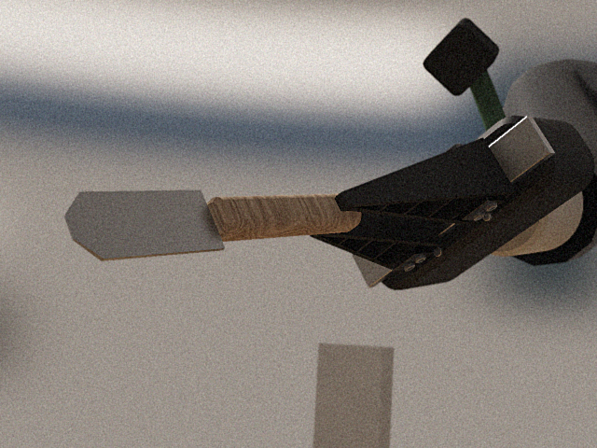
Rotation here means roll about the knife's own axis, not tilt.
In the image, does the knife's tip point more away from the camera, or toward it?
toward
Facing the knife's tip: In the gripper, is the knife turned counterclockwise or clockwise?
clockwise
